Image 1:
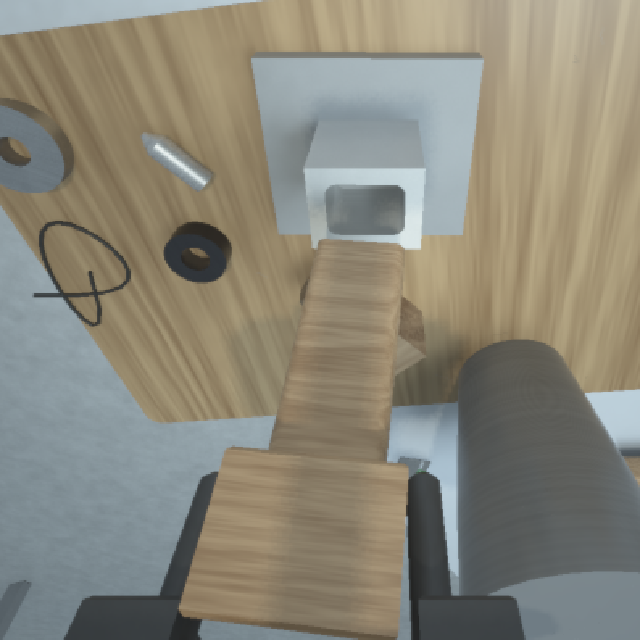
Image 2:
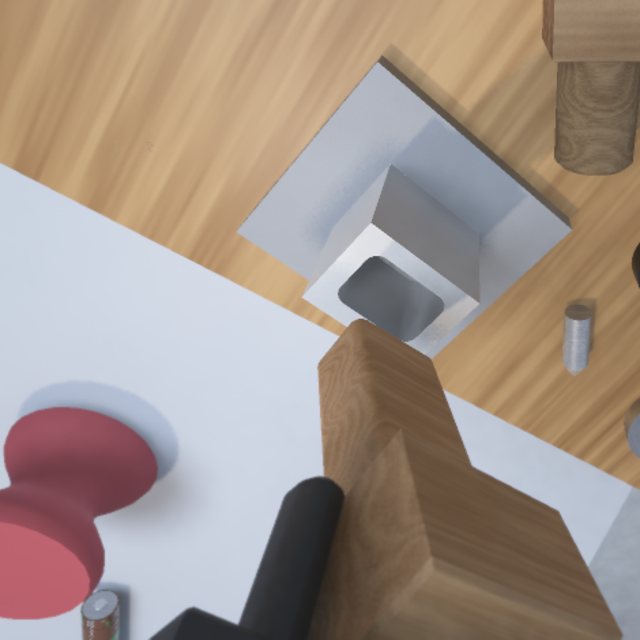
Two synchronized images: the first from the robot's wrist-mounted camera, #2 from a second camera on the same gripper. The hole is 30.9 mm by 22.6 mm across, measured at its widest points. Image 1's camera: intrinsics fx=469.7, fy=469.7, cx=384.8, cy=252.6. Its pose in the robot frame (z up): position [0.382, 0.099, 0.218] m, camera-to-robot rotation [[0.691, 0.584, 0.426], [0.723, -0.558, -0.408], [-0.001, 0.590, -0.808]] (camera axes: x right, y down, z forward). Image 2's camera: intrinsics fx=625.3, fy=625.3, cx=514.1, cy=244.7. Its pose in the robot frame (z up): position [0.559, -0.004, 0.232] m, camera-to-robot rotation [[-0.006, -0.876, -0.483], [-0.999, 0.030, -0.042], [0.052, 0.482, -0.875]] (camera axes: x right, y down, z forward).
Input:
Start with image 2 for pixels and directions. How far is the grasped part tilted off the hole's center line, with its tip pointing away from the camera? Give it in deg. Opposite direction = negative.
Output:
12

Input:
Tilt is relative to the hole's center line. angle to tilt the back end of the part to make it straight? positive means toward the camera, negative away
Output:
-12°

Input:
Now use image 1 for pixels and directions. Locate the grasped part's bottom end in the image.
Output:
(362, 260)

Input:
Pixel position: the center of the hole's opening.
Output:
(365, 210)

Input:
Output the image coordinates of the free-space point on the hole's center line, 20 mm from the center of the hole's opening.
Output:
(363, 240)

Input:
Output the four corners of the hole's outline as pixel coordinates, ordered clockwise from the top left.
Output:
(323, 184), (406, 185), (404, 235), (327, 234)

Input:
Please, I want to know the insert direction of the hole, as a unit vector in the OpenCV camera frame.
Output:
[0.00, -0.59, 0.81]

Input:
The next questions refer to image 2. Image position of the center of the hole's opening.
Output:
(391, 300)

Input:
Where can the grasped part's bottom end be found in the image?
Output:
(376, 366)

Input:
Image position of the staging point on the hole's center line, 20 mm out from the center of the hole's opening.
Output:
(383, 337)

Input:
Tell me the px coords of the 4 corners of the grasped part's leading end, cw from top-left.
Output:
(357, 314), (437, 362), (394, 413), (312, 370)

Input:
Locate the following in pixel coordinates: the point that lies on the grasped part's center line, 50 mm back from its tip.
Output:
(403, 487)

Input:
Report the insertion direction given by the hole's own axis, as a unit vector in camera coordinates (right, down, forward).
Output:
[-0.05, -0.48, 0.87]

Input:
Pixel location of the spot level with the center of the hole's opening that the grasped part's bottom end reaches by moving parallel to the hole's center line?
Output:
(390, 301)

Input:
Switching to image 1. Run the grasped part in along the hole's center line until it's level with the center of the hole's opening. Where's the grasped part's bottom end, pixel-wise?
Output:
(365, 209)

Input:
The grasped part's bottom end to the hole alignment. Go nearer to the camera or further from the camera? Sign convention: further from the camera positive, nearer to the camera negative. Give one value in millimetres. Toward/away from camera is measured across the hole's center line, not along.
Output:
0.5

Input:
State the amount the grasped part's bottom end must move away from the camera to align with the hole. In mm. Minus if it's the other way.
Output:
0.5
